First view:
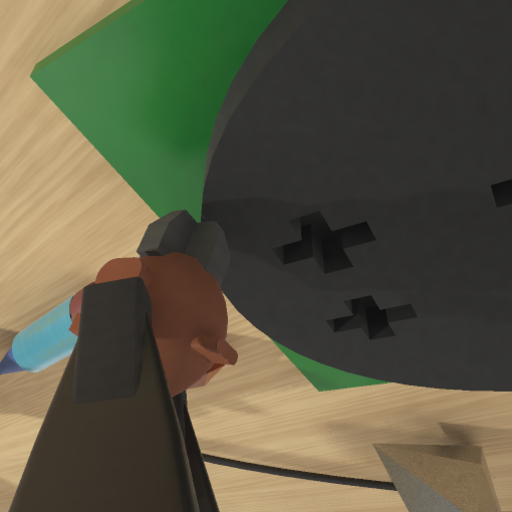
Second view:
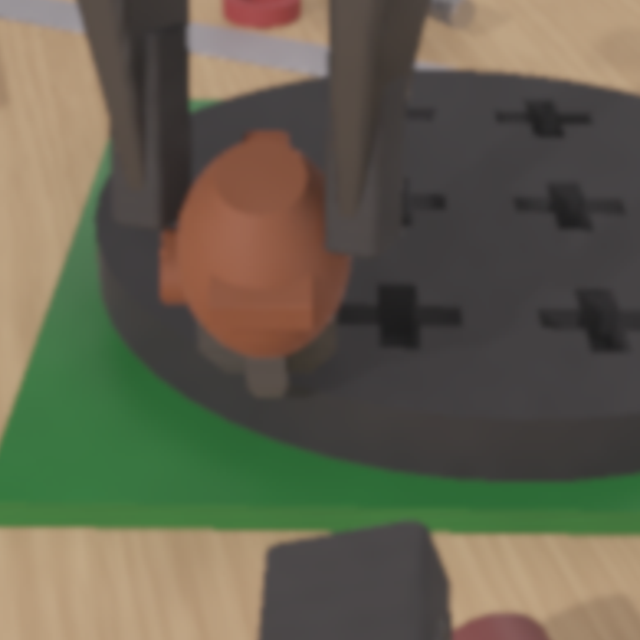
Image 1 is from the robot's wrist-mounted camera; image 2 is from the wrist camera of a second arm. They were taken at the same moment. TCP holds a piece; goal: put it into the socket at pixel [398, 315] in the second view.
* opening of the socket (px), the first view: [322, 244]
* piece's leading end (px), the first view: [195, 228]
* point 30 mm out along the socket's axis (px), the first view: [333, 356]
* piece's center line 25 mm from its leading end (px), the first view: [156, 320]
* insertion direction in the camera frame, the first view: [0.15, -0.77, 0.62]
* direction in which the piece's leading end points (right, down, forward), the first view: [0.38, -0.81, 0.45]
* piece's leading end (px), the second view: [269, 363]
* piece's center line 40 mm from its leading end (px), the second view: [260, 178]
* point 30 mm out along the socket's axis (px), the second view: [405, 159]
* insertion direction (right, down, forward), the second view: [-0.04, 0.83, 0.55]
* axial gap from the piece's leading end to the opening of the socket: 3 mm
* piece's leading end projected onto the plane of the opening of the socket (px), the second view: [270, 380]
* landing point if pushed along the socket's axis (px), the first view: [196, 218]
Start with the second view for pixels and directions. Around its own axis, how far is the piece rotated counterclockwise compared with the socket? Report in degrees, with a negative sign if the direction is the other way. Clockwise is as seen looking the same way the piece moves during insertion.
1
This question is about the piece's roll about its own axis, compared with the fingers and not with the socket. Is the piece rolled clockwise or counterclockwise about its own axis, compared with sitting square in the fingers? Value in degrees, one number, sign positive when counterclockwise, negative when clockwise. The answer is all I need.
20
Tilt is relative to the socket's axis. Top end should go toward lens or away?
away
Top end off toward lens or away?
toward
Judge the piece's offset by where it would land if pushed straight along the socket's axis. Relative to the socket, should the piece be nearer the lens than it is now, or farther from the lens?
Farther
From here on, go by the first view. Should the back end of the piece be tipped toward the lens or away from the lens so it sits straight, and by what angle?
Toward the lens, 7°
